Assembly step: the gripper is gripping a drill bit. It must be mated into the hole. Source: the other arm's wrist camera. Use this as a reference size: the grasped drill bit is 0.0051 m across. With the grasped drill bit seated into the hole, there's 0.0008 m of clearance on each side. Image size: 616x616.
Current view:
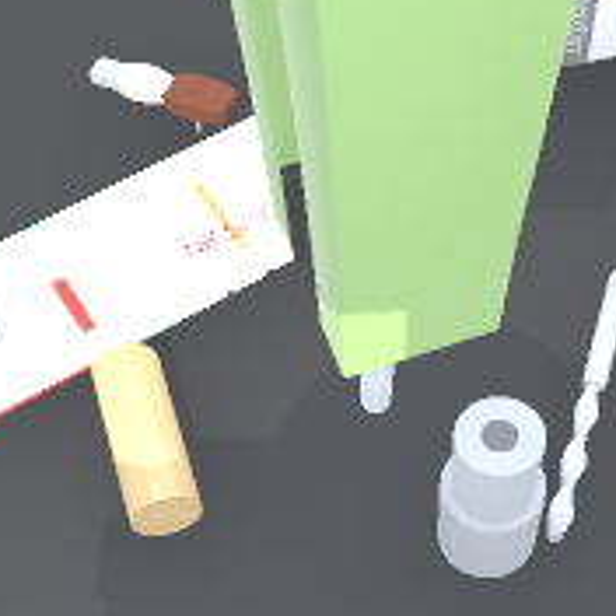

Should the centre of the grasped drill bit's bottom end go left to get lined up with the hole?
no
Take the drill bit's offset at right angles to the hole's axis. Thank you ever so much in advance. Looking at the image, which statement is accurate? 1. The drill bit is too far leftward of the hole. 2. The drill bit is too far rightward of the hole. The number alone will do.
1
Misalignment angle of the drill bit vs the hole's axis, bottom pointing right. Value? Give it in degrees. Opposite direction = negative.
-3
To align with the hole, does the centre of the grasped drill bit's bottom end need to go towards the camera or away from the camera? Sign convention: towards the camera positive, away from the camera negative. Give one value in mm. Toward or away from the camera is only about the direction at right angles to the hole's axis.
1.4
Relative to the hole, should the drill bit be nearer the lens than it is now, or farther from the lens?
Nearer
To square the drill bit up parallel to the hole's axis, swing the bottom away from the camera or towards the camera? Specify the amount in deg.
towards, 13°
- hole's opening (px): [499, 435]
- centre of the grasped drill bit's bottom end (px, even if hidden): [375, 400]
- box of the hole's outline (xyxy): [480, 419, 518, 452]
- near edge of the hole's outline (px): [499, 452]
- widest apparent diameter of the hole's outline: 38 px
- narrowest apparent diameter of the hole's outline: 32 px
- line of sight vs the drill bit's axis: 20°
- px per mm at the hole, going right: 5.7
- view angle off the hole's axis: 31°
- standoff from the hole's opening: 8.1 mm
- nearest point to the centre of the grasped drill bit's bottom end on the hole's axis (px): [503, 411]
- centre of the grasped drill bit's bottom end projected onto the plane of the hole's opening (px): [377, 424]
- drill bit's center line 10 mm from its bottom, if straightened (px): [373, 366]
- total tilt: 13°
